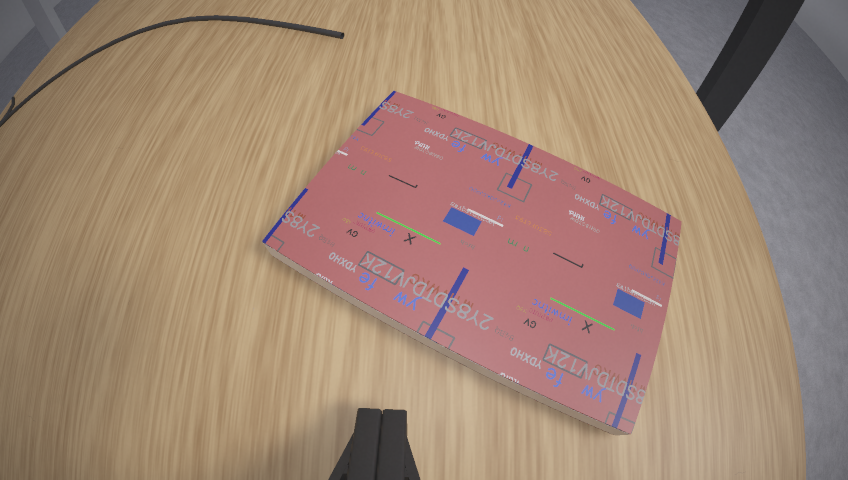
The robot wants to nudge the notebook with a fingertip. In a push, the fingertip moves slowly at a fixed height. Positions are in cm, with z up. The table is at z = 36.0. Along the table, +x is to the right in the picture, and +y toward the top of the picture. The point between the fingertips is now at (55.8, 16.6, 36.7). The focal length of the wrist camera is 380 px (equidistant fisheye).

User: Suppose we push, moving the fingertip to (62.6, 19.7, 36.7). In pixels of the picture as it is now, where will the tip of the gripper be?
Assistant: (583, 321)

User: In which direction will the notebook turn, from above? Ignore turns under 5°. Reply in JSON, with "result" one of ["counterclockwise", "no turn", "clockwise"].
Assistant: {"result": "counterclockwise"}
